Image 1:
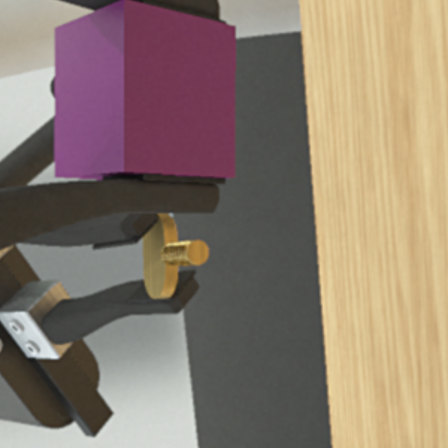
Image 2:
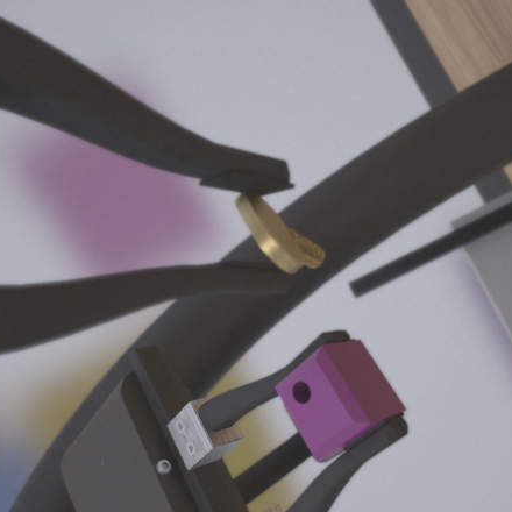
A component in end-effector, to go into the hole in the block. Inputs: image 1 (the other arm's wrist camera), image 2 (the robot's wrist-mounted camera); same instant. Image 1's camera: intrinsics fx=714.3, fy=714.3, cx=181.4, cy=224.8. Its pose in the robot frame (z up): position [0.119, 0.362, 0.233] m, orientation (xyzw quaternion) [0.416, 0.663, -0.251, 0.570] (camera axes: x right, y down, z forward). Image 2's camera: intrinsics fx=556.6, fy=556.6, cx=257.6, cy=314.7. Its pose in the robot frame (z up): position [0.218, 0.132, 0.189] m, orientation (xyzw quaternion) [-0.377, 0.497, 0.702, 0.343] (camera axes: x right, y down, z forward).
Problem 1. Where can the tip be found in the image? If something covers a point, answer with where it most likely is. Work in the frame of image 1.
(197, 252)

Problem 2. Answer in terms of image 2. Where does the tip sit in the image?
(315, 257)

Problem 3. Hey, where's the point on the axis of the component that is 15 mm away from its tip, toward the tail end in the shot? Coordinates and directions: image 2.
(282, 237)

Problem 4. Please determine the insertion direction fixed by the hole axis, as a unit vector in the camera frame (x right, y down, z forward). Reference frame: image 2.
[0.67, -0.05, 0.74]

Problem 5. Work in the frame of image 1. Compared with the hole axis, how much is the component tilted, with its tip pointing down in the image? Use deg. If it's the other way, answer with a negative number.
-4.9

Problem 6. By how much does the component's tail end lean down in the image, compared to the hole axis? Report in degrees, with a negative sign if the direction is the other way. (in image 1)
4.9

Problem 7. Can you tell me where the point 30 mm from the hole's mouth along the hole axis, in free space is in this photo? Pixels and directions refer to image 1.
(9, 152)

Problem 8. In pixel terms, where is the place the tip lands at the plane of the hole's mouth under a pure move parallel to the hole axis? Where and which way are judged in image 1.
(230, 254)

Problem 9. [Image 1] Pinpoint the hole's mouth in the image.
(95, 139)

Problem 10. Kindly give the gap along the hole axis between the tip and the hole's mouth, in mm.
9.0

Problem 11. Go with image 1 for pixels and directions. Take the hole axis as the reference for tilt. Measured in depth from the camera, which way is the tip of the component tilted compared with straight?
Toward the camera

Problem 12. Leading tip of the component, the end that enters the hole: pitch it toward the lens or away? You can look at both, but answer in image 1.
Away

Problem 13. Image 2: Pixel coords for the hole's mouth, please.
(301, 392)

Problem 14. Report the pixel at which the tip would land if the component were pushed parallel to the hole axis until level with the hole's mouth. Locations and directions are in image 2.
(338, 258)

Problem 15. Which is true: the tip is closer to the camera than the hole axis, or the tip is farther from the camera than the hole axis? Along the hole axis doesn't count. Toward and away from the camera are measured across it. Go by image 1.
farther

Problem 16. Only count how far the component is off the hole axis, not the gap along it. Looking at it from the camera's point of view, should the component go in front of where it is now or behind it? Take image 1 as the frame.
front

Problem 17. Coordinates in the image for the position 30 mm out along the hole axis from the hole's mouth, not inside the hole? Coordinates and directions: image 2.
(213, 414)

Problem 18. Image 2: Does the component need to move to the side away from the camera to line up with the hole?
Yes

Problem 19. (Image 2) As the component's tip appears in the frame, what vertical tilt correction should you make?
Tip tilted up

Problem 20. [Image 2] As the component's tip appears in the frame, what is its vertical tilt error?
Tip tilted down
